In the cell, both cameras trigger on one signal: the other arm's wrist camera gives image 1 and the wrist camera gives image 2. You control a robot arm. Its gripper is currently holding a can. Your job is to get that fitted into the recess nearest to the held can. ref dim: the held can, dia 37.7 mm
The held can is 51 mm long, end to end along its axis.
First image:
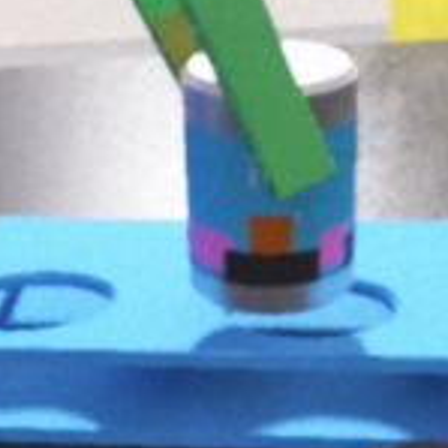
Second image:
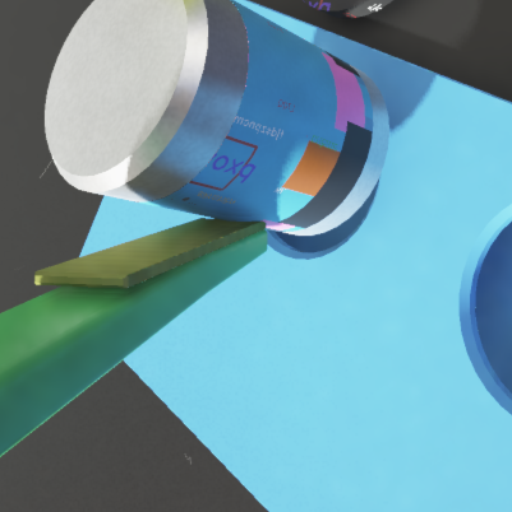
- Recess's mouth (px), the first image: x=311, y=304
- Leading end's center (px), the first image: x=271, y=283
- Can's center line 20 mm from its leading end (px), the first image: x=270, y=200
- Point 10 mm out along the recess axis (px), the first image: x=310, y=263
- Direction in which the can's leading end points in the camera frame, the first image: [0.02, 0.88, 0.48]
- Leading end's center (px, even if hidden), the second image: x=322, y=149
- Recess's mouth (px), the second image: x=309, y=165
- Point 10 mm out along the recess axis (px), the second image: x=277, y=159
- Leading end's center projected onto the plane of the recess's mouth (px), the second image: x=344, y=153
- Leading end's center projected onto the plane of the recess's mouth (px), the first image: x=272, y=313
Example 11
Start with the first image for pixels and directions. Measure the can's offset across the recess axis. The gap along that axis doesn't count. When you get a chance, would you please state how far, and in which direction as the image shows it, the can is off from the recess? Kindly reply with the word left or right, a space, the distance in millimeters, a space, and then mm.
left 9 mm
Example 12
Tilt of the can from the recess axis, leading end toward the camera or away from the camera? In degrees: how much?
Away, 5 degrees
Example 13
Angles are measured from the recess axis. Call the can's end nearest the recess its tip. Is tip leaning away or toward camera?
away
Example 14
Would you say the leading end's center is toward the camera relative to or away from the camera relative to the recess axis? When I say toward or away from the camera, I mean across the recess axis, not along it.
Toward
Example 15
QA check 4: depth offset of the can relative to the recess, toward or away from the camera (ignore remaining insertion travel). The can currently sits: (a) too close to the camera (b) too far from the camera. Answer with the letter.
a
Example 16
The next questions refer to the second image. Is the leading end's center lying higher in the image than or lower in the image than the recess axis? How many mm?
Higher, 4 mm
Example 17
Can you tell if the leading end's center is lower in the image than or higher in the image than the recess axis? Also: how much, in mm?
Higher, 4 mm
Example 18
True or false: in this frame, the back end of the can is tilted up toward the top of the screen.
True
